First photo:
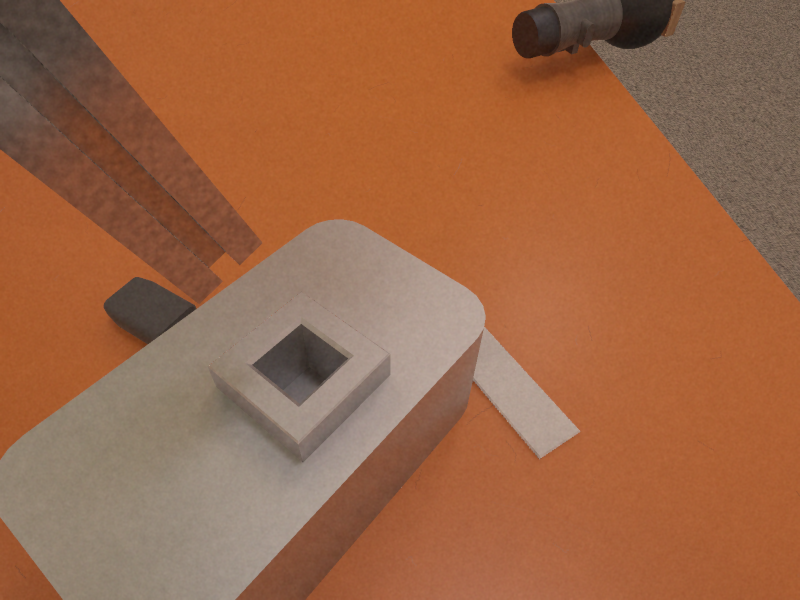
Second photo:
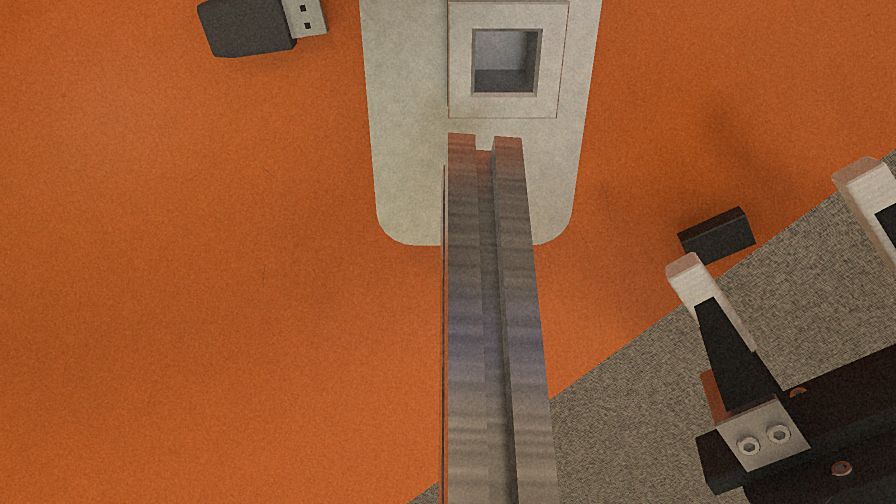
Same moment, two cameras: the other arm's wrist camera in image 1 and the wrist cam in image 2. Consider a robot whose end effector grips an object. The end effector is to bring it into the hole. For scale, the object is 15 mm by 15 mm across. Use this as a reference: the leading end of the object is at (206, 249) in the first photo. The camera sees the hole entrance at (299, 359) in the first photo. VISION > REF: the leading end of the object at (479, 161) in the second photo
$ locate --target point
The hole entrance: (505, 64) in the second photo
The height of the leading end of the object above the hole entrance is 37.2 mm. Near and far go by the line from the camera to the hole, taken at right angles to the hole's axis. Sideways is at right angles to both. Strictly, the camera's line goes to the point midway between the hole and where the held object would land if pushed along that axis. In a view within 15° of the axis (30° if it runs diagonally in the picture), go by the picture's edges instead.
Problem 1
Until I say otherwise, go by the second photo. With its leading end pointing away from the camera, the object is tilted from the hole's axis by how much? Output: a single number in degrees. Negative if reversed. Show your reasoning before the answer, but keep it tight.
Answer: If it were straight, the object would be seen about 26° from end-on
It's seen about 46° from end-on
Its rear end leans 46 - 26 = 20° farther from the camera, so its leading end points closer to the camera
Answer: -20
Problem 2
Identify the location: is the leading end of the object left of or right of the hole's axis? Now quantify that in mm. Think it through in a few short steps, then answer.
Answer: Leading end at (479, 161), hole at (505, 64)
Gap along the axis ≈ 37.2 mm
Pushed straight in, it lands at (473, 98)
Its miss has a component of 37.8 px left
Scale that way ≈ 3.88 px/mm
Offset = 37.8 / 3.88 = 9.7 mm
Answer: left, 9.7 mm
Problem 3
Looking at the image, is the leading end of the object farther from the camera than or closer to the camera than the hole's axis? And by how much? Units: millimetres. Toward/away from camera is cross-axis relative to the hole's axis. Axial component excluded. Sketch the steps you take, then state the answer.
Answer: The second photo: leading end at (479, 161), hole at (505, 64)
The first photo: leading end at (206, 249), hole at (299, 359)
Let g be the gap along the axis, d the offset away from the second photo's camera, and s the offset to the right in the second photo
s ≈ -9.8 mm
In the second photo it looks 17.3 mm out along the axis: 0.31 g + 0.95 d + 0.1 s = 17.3
In the first photo it looks 22.5 mm out along the axis: 0.57 g - 0.6 d - 0.57 s = 22.5
Solving: g = 37.2 mm, d = 7.1 mm
Answer: farther, 7.1 mm
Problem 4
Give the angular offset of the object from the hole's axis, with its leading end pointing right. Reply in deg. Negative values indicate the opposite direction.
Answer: 4
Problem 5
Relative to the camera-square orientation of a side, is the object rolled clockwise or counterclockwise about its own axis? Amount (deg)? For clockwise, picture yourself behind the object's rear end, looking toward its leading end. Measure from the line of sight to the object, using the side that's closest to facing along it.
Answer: clockwise, 10°
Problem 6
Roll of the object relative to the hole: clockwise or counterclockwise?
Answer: clockwise
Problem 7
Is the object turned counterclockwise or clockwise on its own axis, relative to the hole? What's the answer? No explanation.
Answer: clockwise
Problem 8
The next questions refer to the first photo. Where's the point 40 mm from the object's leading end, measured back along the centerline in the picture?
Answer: (35, 83)
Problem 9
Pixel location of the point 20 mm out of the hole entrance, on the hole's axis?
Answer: (288, 303)
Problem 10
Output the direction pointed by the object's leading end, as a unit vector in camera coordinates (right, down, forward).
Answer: [0.20, 0.40, 0.89]
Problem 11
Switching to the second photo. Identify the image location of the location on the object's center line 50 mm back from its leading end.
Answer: (489, 385)
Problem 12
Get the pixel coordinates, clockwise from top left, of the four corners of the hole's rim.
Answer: (476, 32), (538, 32), (533, 93), (474, 93)
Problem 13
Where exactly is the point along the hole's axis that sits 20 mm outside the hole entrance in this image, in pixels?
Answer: (512, 91)
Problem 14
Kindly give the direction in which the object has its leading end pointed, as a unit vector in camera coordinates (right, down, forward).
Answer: [0.00, -0.82, 0.58]
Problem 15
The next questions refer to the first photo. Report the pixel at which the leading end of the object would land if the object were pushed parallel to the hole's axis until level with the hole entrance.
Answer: (246, 365)
